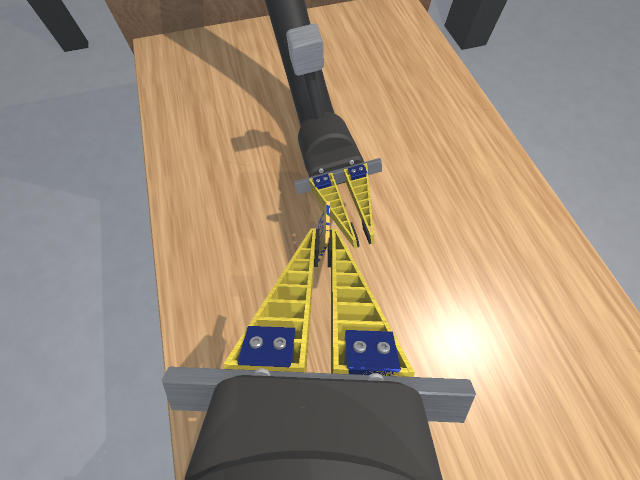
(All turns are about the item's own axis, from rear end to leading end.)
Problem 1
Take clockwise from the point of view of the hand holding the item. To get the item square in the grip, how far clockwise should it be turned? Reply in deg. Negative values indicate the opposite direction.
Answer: -15.2

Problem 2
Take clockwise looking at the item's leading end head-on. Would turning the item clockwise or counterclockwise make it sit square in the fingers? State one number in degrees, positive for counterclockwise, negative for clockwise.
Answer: -15.2

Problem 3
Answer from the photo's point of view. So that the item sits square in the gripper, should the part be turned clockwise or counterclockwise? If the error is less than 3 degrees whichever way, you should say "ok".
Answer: Counterclockwise

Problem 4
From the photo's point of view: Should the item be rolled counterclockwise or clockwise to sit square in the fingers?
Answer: Counterclockwise
